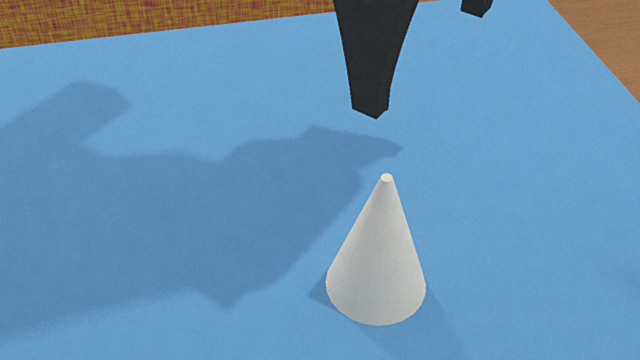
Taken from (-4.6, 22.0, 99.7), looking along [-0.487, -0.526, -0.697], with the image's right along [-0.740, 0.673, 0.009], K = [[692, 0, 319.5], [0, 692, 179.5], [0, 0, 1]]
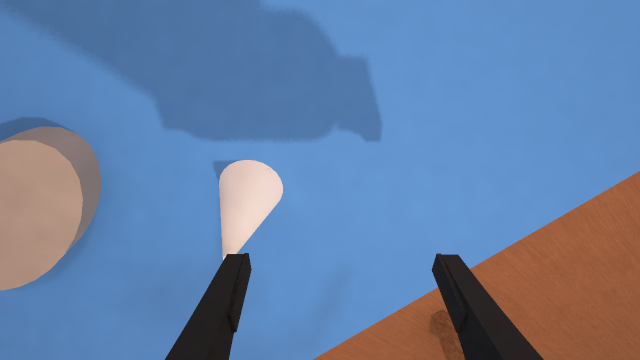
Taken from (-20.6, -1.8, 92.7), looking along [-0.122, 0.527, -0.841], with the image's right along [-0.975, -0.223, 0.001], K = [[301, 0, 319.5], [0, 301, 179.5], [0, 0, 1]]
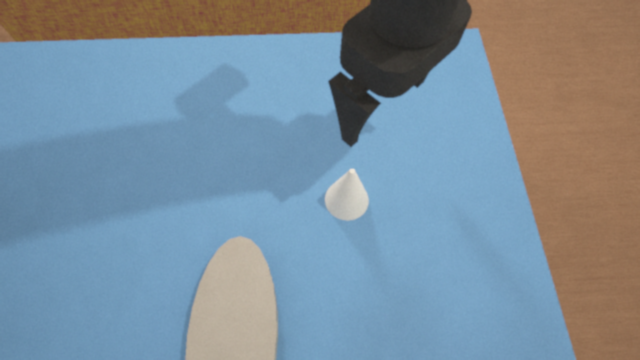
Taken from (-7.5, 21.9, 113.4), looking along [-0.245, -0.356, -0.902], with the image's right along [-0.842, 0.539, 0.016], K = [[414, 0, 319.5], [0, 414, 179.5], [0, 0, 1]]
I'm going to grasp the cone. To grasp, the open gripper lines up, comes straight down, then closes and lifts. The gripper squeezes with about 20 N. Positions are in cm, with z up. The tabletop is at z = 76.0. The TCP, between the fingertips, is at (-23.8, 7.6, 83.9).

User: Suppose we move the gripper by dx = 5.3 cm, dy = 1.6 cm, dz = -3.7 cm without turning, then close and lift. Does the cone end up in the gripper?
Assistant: No

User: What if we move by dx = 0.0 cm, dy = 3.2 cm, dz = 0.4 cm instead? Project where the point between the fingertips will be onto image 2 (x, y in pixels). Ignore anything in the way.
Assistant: (325, 314)

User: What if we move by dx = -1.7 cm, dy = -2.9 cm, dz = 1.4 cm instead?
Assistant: (414, 241)

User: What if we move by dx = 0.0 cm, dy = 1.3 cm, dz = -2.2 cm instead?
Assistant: (332, 246)

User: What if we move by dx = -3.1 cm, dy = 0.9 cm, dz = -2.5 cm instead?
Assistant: (391, 244)

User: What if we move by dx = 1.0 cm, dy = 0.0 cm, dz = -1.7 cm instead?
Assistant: (319, 230)

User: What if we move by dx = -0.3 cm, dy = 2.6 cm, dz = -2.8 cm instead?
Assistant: (330, 254)

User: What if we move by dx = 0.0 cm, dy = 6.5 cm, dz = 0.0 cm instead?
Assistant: (310, 343)
